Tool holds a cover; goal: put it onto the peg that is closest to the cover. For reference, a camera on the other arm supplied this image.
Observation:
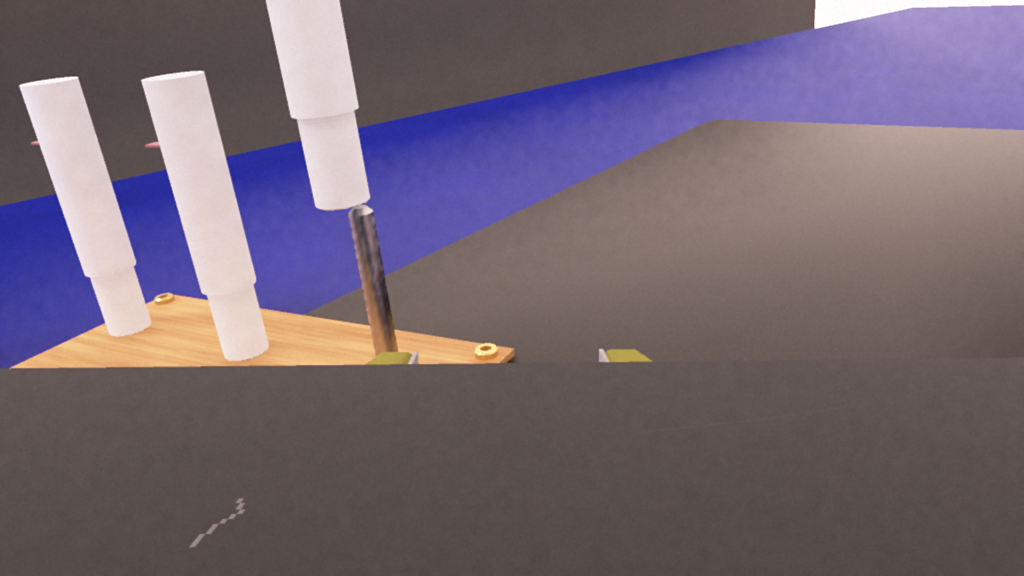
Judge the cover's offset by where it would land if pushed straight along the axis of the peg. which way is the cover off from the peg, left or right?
left
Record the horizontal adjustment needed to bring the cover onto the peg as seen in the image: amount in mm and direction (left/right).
4 mm right
